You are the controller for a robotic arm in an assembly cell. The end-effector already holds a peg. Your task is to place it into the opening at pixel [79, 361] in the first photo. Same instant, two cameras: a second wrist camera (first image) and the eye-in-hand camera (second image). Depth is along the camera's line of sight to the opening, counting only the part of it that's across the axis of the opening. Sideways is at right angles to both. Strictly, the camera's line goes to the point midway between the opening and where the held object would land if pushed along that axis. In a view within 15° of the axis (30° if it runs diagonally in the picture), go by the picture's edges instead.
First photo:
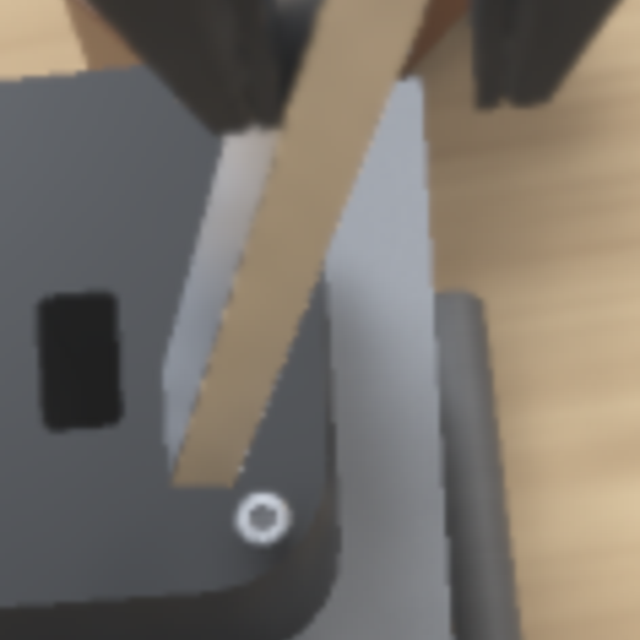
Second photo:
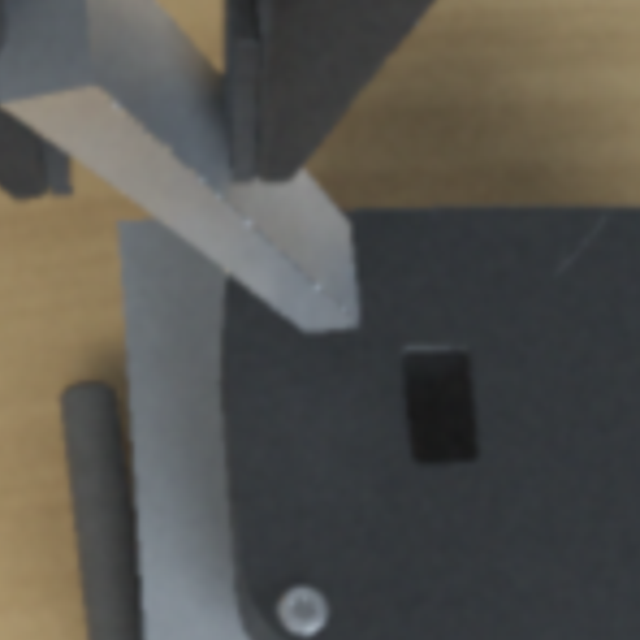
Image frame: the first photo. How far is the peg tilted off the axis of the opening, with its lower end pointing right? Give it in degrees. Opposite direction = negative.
-17.5

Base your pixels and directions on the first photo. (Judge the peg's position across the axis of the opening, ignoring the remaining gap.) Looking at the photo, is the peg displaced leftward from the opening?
No

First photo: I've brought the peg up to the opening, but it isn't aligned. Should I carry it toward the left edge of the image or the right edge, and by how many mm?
The left edge, 6.8 mm

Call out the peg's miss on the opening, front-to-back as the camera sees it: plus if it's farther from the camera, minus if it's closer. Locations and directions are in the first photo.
-13.3 mm

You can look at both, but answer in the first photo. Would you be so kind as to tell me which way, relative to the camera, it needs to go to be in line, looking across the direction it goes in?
Away from the camera

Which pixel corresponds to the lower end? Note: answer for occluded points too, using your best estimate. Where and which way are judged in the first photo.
(198, 426)

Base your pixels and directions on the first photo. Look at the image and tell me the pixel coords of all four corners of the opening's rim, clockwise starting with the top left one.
(38, 299), (115, 292), (121, 424), (44, 430)

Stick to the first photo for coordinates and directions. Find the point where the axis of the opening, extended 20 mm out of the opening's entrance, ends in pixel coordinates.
(28, 259)

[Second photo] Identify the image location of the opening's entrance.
(440, 404)

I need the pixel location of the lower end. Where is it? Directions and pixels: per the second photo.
(326, 276)

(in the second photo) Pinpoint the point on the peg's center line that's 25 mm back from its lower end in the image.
(262, 214)

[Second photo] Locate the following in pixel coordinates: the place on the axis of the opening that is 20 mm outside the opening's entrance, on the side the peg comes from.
(473, 345)

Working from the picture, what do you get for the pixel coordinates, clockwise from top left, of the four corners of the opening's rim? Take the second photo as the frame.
(401, 349), (467, 347), (479, 459), (411, 461)

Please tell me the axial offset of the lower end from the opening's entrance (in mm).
10.2

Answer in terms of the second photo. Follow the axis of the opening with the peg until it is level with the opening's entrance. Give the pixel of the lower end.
(319, 310)

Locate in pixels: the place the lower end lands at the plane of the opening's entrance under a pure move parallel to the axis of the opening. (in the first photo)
(214, 467)
